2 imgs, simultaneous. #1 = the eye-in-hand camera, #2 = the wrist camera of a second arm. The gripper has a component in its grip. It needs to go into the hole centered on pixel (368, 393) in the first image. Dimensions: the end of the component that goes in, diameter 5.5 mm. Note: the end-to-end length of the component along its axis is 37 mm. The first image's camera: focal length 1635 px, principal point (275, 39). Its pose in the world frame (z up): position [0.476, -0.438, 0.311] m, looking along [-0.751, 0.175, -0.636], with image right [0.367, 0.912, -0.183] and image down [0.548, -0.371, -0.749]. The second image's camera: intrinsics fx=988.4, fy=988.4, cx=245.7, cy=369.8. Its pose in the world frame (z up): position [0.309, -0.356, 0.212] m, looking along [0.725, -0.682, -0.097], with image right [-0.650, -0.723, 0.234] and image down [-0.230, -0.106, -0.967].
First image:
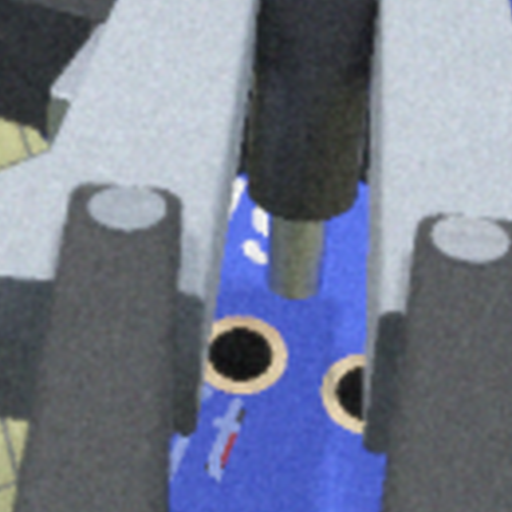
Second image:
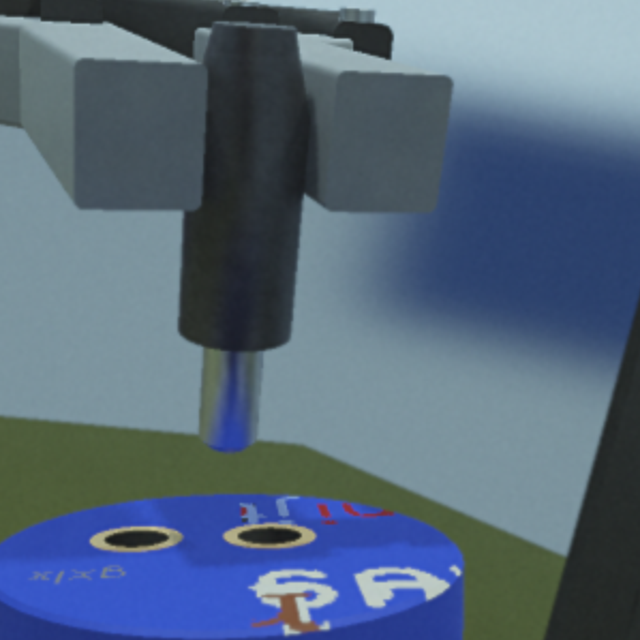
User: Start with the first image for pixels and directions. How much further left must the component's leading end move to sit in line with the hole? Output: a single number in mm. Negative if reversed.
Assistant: -8.3
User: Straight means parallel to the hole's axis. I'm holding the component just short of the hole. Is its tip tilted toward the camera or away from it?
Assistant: Toward the camera.
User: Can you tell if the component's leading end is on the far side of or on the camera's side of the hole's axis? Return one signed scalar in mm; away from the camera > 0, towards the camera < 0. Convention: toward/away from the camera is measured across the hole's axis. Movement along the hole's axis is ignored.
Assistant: 3.9
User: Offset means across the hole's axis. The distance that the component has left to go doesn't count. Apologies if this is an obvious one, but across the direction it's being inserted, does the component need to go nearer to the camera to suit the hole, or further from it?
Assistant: nearer
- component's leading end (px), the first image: (293, 288)
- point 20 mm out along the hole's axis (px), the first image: (389, 265)
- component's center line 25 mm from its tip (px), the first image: (313, 53)
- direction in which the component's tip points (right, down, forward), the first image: [-0.07, 0.88, 0.48]
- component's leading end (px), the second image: (227, 443)
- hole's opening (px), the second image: (136, 538)
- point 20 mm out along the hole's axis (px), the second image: (131, 331)
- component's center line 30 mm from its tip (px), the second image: (249, 113)
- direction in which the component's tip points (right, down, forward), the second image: [-0.07, 0.93, 0.37]
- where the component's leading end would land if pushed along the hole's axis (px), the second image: (229, 543)
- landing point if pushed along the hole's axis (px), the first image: (287, 347)
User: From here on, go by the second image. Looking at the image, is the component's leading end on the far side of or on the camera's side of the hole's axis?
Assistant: camera's side
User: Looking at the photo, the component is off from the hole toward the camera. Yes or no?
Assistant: Yes
